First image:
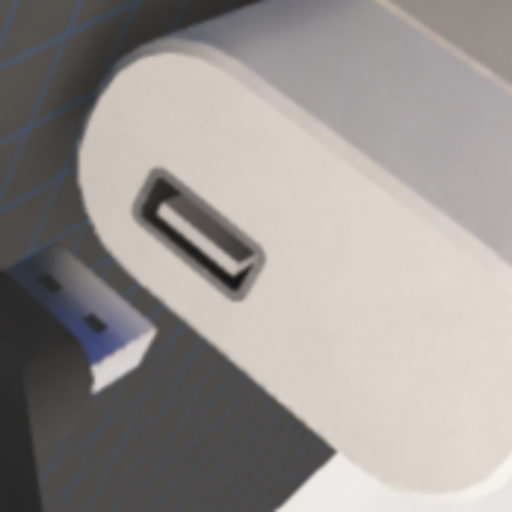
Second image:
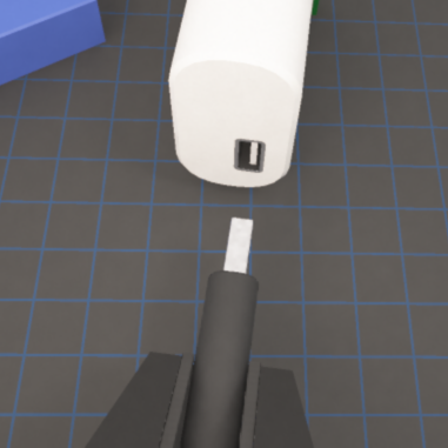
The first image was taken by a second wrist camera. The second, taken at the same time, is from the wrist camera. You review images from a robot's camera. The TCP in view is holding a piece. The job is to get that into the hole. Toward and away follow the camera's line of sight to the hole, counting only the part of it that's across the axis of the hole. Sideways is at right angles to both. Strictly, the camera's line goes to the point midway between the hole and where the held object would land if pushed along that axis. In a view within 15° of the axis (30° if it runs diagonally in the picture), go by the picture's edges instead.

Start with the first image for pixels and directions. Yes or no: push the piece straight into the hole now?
No. Shift the piece 1 mm up in the image. Then slide it straight in.
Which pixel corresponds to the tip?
(97, 302)
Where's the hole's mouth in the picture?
(197, 233)
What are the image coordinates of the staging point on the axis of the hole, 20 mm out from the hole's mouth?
(86, 296)
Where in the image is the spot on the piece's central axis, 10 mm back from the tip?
(33, 338)
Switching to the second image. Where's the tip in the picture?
(241, 230)
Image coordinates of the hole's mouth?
(249, 156)
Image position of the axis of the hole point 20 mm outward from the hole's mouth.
(237, 237)
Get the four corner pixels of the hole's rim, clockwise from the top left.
(238, 140), (261, 143), (259, 170), (237, 168)
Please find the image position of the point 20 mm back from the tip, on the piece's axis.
(227, 323)
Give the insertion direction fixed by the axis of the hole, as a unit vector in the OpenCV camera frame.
[0.11, -0.84, 0.53]
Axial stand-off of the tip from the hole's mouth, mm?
19 mm
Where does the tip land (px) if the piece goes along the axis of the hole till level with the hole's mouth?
(252, 155)
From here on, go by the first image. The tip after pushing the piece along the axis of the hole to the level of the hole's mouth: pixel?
(199, 244)
